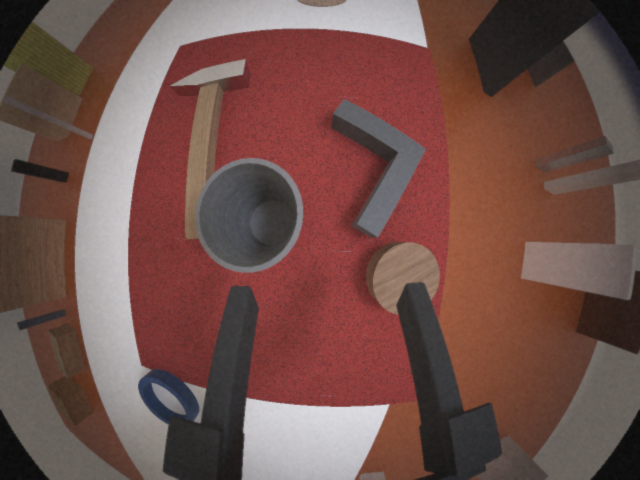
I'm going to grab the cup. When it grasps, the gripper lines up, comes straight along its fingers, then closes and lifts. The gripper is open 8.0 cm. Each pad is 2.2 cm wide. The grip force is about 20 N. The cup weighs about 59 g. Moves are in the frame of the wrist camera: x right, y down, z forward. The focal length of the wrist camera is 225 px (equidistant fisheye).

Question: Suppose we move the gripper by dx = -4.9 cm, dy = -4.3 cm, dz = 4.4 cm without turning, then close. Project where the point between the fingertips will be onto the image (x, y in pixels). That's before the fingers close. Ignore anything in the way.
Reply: [260, 223]

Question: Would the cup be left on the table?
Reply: No
